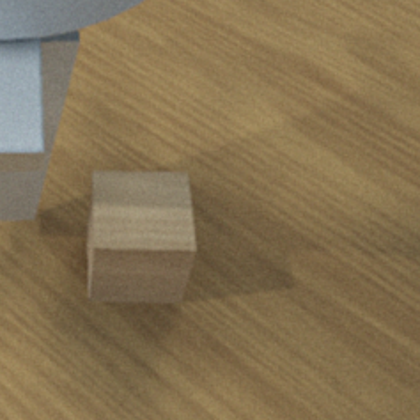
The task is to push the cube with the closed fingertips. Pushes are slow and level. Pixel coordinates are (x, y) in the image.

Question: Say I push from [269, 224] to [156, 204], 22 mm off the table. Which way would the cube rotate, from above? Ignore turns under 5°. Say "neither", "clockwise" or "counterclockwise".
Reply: counterclockwise
